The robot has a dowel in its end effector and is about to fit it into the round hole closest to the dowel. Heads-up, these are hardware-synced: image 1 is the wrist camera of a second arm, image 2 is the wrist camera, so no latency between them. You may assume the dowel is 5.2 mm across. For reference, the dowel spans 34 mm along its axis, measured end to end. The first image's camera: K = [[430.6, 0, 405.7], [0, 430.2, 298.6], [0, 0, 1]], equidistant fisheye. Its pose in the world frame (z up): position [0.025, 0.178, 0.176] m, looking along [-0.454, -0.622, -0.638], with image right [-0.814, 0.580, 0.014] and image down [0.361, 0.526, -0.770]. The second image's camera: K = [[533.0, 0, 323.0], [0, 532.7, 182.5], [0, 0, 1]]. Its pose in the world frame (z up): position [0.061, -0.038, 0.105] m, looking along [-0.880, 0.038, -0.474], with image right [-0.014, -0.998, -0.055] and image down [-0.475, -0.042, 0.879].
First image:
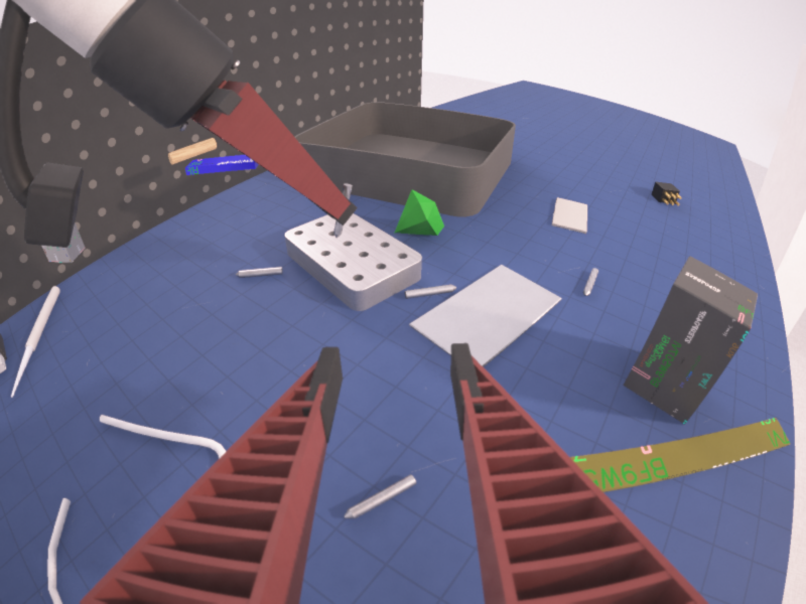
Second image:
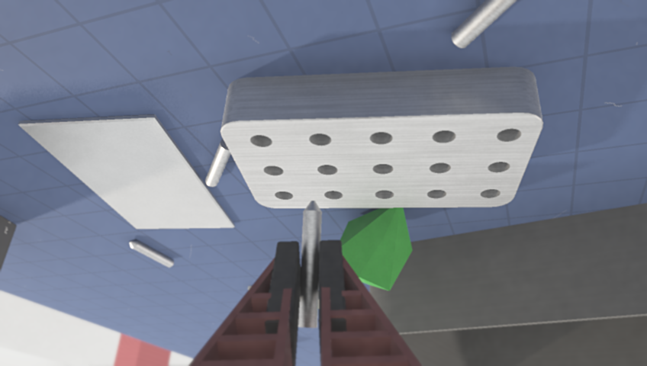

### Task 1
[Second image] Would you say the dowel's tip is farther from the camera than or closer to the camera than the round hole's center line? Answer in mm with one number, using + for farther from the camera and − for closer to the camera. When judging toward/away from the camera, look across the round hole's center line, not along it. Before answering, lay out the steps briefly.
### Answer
The second image: tip at [313, 200], round hole at [320, 139]
The first image: tip at [336, 237], round hole at [341, 264]
Let g be the gap along the axis, d the offset away from the second image's camera, and s the offset to the right in the second image
s ≈ -0.8 mm
In the second image it looks 17.2 mm out along the axis: 0.84 g + 0.54 d = 17.2
In the first image it looks -1.3 mm across the axis (right is positive): 0.93 d - 0.38 s = -1.3
Solving: g = 21.6 mm, d = -1.7 mm
So: -1.7

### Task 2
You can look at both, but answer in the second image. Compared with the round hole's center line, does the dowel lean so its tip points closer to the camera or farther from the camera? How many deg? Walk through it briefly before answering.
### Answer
If it were straight, the dowel would be seen about 64° from end-on
It's seen about 81° from end-on
Its back end leans 81 - 64 = 17° farther from the camera, so its tip points closer to the camera
So: closer, 17°

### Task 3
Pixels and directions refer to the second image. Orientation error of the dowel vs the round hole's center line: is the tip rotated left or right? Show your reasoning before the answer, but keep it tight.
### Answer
Tip at [313, 200]
30 mm back along its center line: [308, 310]
If it were straight, that would be at [305, 306]
The difference has a component of 3.0 px right
At about 3.81 px/mm, that's 3.0 / 3.81 = 0.8 mm
Its back end leans asin(0.8 / 30) = 2° that way, so its tip points left
So: left
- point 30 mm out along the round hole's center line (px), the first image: [337, 224]
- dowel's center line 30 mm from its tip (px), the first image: [346, 192]
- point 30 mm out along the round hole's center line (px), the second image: [314, 230]
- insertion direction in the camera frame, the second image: [0.05, -0.88, 0.47]
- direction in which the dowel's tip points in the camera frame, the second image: [0.04, -0.98, 0.19]
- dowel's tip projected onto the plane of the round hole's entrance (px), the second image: [317, 136]
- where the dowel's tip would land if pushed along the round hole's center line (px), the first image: [339, 266]

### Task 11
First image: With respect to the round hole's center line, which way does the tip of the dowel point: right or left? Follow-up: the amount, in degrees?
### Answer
left, 16°

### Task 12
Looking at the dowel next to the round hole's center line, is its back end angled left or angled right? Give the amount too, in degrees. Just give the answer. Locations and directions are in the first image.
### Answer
right, 16°
